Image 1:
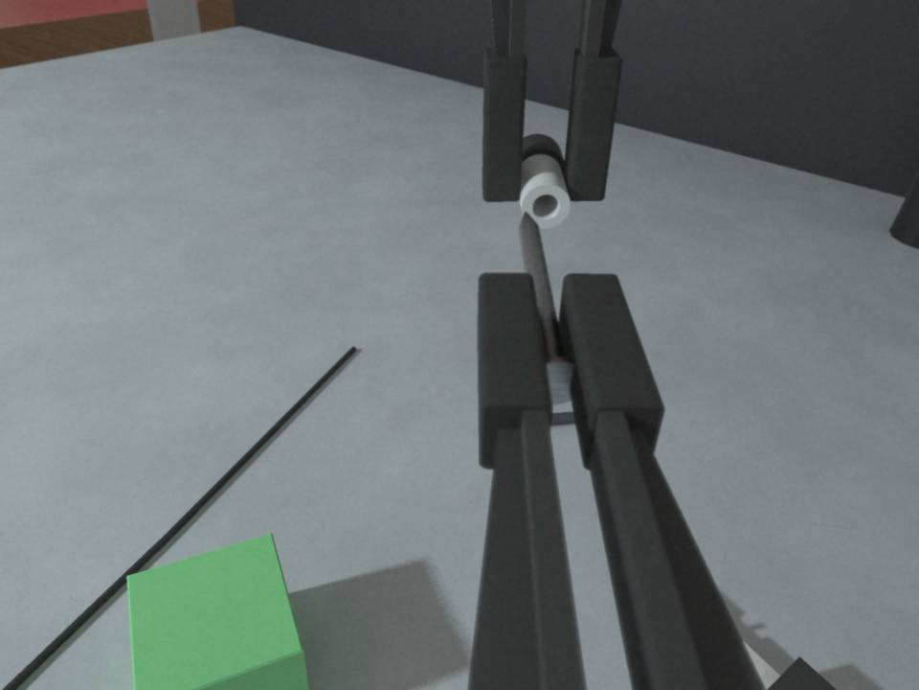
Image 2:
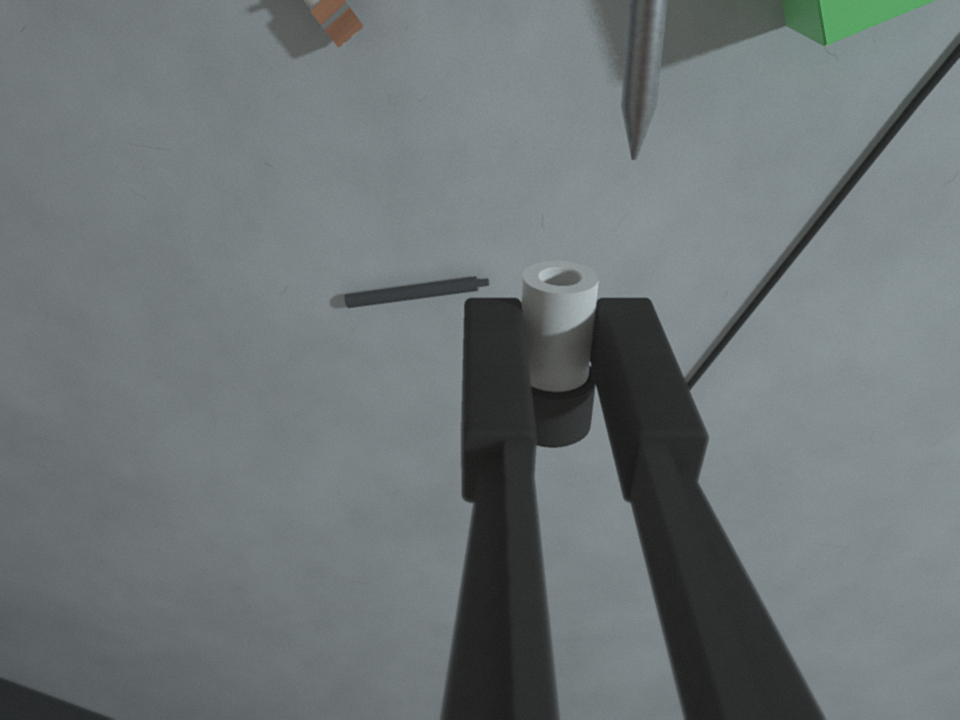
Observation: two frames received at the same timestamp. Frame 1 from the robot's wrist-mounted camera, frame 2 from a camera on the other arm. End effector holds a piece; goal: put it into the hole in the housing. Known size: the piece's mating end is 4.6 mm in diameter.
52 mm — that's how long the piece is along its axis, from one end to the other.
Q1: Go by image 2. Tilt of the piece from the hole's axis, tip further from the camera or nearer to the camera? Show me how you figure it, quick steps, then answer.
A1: If it were straight, the piece would be seen about 74° from end-on
It's seen about 78° from end-on
Its tail end leans 78 - 74 = 4° further from the camera, so its tip points nearer to the camera
=> Nearer

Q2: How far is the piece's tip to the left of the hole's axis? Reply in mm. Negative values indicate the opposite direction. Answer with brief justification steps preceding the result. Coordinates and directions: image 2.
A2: Tip at (634, 159), hole at (560, 276)
Gap along the axis ≈ 22.3 mm
Pushed straight in, it lands at (615, 304)
Its miss has a component of 57.8 px to the right
Scale that way ≈ 6.36 px/mm
Offset = 57.8 / 6.36 = 9.1 mm
=> -9.1

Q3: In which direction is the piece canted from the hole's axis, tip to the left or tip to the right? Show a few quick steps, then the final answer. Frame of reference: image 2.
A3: Tip at (634, 159)
10 mm back along its center line: (641, 80)
If it were straight, that would be at (643, 81)
The difference has a component of 2.7 px to the left
At about 7.97 px/mm, that's 2.7 / 7.97 = 0.3 mm
Its tail end leans asin(0.3 / 10) = 2° that way, so its tip points to the right
=> Right

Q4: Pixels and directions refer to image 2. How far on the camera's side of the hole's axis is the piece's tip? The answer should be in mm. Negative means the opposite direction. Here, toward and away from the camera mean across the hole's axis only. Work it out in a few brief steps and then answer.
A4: Image 2: tip at (634, 159), hole at (560, 276)
Image 1: tip at (525, 212), hole at (545, 207)
Let g be the gap along the axis, d the offset away from image 2's camera, and s the offset to the right in image 2
s ≈ 9.1 mm
In image 2 it looks 16.3 mm out along the axis: 0.9 g + 0.43 d - 0.02 s = 16.3
In image 1 it looks 0.1 mm out along the axis: 0.46 g + 0.8 d - 0.39 s = 0.1
Solving: g = 22.2 mm, d = -8.2 mm
=> 8.2

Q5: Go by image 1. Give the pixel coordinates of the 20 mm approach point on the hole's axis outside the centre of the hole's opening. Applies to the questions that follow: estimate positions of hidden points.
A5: (554, 246)

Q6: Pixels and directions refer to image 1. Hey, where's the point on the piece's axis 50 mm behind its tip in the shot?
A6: (554, 374)

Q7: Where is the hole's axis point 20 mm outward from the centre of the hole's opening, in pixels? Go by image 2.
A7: (569, 155)

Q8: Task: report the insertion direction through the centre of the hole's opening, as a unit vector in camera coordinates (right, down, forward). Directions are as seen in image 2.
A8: [0.00, 0.84, 0.54]

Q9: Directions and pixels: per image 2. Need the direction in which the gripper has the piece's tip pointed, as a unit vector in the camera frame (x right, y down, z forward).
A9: [0.02, 0.88, 0.47]

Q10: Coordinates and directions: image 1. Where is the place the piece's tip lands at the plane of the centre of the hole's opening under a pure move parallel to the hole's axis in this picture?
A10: (518, 170)

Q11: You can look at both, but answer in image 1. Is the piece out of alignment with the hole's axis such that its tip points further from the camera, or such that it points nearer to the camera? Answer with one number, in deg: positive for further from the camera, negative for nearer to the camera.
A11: -4

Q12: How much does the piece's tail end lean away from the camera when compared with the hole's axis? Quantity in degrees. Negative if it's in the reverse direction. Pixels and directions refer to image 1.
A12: 4
